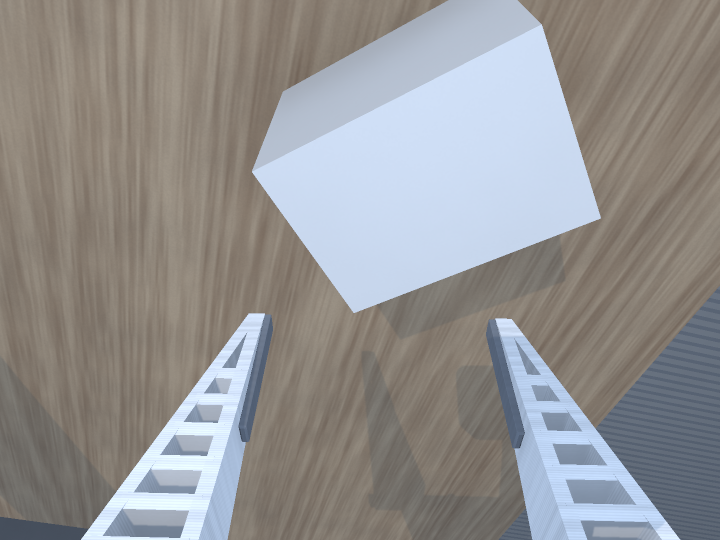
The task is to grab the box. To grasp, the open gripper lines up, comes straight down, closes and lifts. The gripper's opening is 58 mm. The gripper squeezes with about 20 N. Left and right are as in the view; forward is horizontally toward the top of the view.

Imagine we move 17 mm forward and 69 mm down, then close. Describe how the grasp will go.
A finger hits the box on the way in.

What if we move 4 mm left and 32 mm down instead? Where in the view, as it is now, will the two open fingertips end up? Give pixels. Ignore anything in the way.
[274, 253] and [457, 256]

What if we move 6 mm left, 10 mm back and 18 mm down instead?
[265, 305] and [453, 309]

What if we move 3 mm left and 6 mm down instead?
[265, 306] and [472, 310]

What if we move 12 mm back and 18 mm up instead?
[266, 402] and [491, 407]
